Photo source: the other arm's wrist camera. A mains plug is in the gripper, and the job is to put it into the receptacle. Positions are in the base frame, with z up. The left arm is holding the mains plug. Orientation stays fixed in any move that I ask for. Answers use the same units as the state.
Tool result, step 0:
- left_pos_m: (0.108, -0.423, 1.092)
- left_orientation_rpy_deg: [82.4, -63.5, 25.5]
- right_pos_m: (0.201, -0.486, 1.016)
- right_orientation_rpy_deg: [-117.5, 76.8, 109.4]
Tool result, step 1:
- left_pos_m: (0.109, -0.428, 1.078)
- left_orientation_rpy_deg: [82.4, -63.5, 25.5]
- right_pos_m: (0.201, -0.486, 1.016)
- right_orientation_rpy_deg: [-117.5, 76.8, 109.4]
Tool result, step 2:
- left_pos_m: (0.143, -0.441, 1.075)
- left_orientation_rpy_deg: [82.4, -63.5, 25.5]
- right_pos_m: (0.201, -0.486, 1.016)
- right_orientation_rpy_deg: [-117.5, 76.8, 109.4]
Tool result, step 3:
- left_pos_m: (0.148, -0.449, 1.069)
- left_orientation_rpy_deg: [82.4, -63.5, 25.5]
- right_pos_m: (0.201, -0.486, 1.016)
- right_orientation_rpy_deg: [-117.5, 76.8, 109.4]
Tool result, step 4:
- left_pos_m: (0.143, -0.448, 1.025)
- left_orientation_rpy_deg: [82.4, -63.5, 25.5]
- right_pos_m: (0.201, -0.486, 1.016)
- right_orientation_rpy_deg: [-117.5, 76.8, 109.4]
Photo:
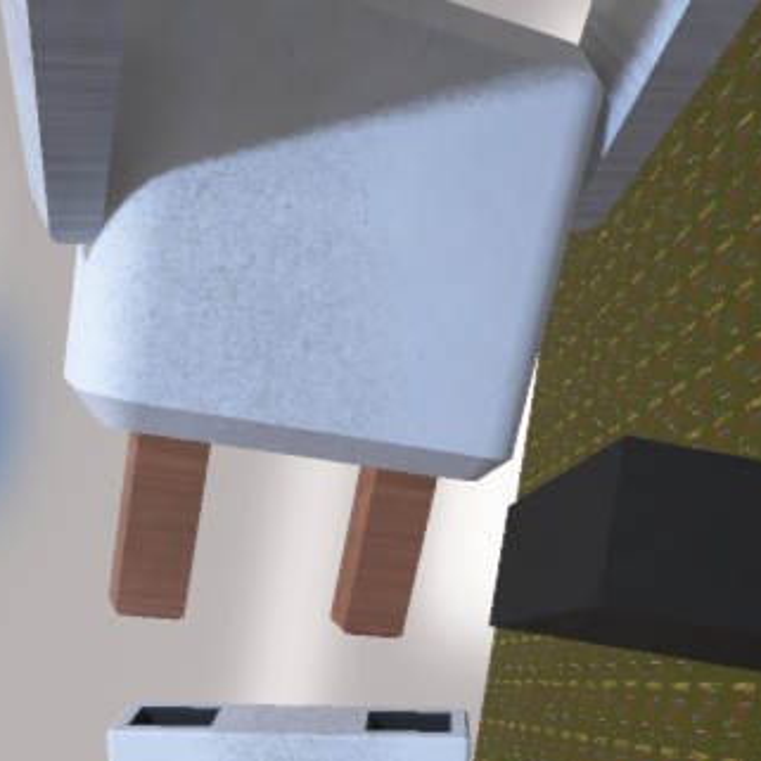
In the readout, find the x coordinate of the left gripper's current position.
0.143
